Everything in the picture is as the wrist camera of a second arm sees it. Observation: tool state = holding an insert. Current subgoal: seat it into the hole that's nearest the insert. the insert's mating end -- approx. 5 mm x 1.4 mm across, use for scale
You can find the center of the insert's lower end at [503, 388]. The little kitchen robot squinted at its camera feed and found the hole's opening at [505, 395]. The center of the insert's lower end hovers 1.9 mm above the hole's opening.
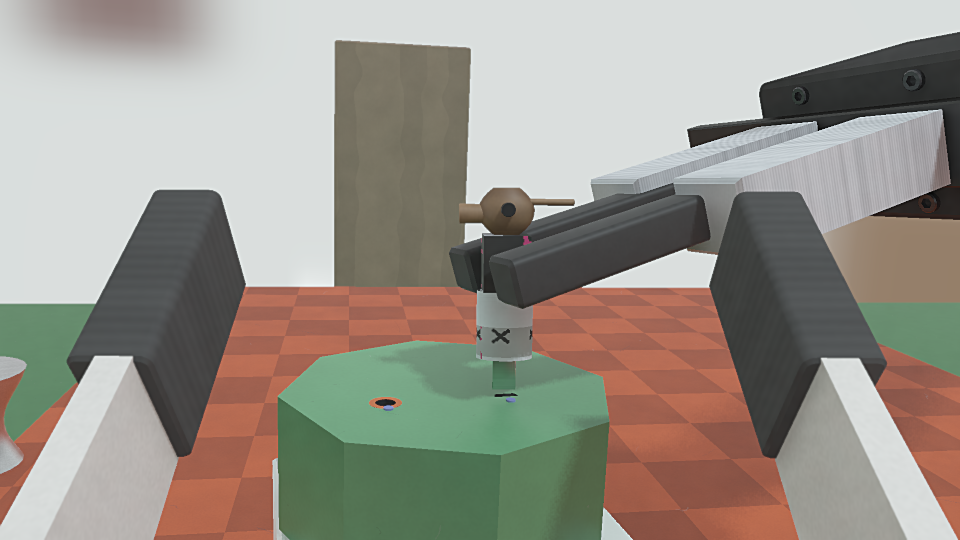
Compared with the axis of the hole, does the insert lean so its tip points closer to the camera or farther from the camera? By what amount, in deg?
closer, 4°
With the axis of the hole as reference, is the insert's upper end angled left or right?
left
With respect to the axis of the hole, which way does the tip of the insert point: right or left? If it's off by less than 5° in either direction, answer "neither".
neither
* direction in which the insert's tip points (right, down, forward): [-0.01, 0.99, 0.11]
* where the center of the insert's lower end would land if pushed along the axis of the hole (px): [503, 397]
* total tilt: 5°
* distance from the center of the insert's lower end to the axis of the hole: 1.6 mm
